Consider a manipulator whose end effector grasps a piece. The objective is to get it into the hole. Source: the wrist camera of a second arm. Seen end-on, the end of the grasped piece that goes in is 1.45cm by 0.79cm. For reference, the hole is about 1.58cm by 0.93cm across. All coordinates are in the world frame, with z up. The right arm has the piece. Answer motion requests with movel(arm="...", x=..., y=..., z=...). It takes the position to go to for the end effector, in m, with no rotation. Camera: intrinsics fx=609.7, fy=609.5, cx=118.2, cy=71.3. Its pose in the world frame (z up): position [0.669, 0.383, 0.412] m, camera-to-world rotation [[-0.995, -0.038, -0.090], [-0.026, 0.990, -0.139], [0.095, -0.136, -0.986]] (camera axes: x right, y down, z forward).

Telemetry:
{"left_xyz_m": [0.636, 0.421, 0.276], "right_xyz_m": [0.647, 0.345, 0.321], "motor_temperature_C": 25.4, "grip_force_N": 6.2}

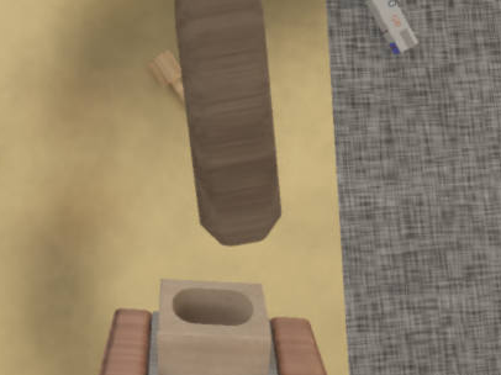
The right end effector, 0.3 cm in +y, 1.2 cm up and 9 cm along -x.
movel(arm="right", x=0.557, y=0.348, z=0.333)
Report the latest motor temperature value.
25.4 C
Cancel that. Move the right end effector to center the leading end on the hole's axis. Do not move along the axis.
movel(arm="right", x=0.651, y=0.343, z=0.318)
